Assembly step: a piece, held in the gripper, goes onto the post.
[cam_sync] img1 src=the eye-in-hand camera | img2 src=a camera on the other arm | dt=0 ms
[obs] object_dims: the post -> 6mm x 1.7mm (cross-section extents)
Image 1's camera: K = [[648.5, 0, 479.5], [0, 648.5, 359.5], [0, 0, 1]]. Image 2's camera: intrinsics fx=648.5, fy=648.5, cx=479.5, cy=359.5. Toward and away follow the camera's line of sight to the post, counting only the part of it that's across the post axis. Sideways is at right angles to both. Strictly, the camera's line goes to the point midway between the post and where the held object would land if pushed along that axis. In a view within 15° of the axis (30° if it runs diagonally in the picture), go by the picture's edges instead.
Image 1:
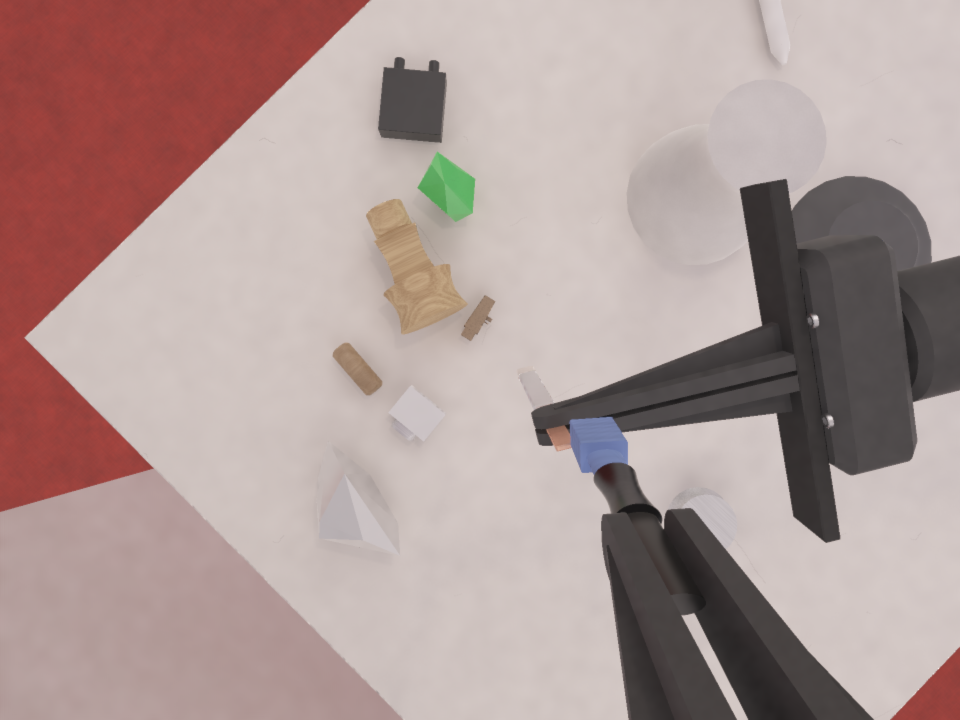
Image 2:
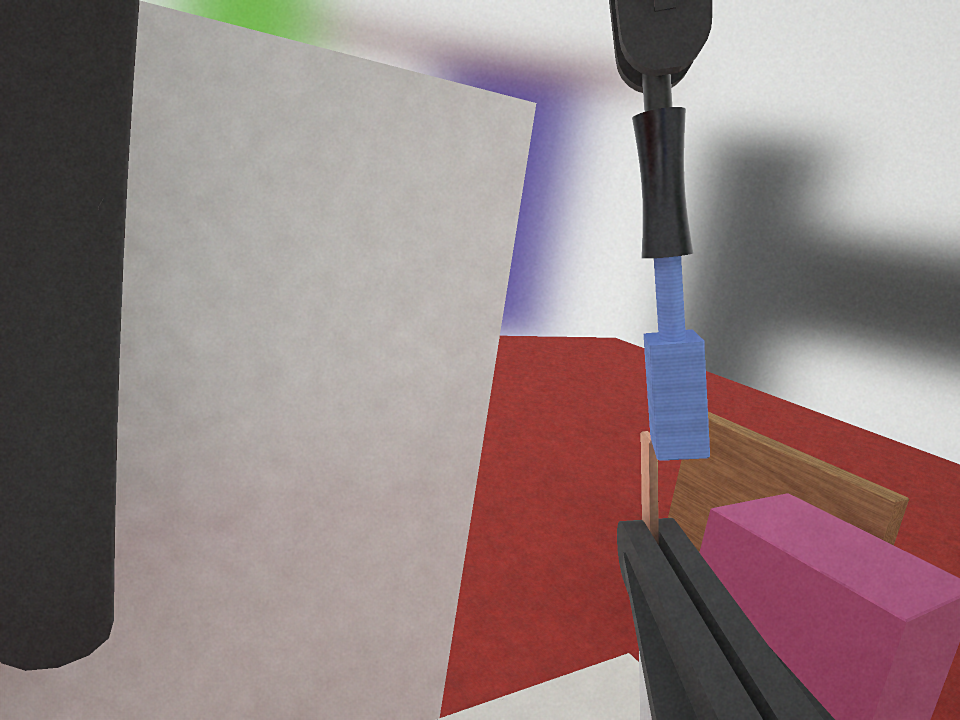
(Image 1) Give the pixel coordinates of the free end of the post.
[565, 447]
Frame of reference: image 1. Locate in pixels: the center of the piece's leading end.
[591, 431]
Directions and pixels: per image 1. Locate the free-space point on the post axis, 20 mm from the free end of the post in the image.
[578, 470]
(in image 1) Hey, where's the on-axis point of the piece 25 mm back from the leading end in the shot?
[607, 463]
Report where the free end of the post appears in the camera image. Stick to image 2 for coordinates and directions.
[648, 435]
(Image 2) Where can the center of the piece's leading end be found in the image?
[678, 447]
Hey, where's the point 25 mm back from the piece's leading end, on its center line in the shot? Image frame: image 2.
[670, 309]
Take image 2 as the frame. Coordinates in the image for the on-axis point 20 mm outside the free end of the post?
[647, 333]
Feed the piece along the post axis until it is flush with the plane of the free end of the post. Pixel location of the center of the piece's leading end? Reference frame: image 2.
[678, 450]
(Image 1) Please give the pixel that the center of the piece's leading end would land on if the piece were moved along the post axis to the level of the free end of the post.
[590, 431]
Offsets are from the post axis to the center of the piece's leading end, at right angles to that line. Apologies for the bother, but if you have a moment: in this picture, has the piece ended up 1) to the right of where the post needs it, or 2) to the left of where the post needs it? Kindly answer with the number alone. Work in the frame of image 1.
1
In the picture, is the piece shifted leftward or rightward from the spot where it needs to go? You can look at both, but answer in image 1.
It's shifted rightward.
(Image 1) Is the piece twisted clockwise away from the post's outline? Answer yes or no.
Yes
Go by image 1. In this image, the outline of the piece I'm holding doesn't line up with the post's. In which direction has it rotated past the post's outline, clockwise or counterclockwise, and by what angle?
Clockwise, 10°.
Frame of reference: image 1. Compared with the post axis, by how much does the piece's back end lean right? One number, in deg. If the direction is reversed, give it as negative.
-3
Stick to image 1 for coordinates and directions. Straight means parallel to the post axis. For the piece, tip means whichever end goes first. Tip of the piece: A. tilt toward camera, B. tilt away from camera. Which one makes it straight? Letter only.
B
